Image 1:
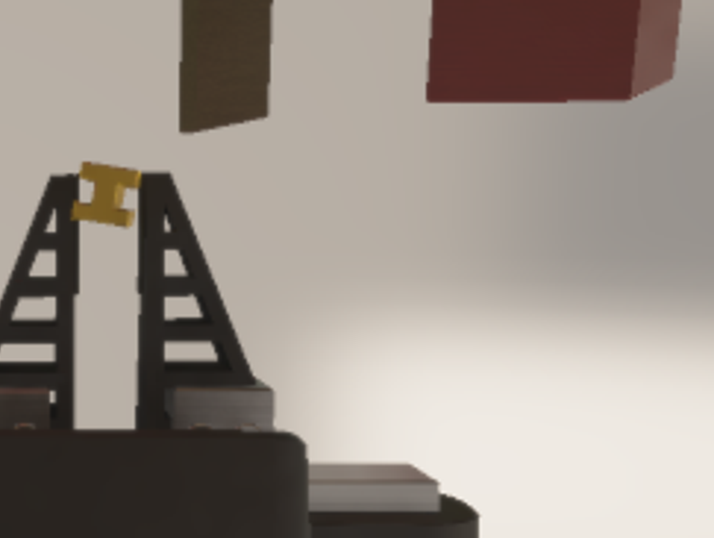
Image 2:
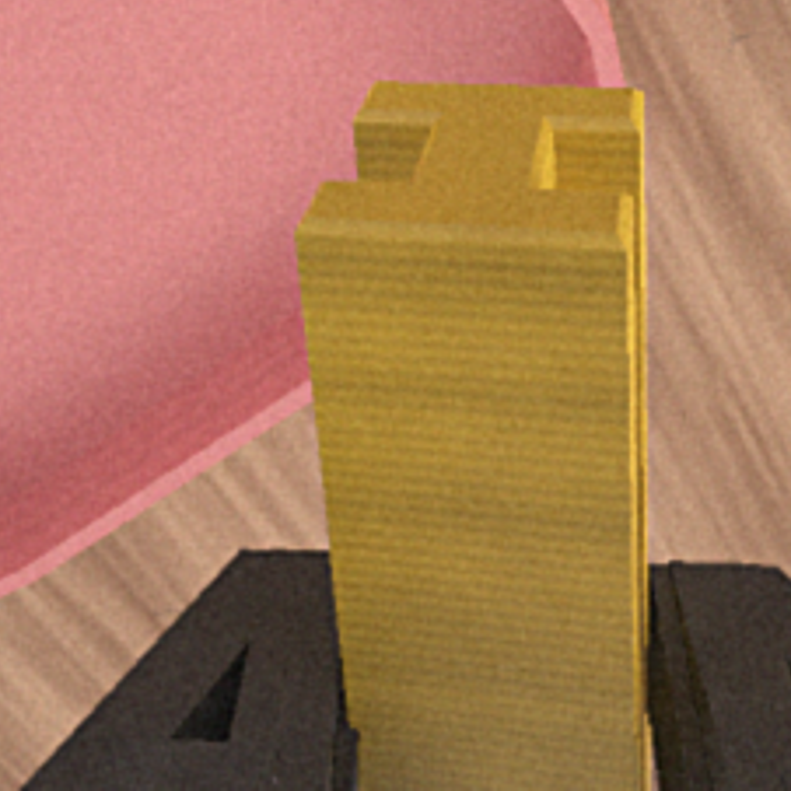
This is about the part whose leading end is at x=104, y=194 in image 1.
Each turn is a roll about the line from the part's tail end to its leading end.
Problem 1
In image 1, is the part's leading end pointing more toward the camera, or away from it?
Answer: toward
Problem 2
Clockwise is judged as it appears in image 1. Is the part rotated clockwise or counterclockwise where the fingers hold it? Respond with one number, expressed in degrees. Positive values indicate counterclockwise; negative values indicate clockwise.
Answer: -10
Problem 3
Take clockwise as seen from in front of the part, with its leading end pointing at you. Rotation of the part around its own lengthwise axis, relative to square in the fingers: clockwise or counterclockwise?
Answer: clockwise
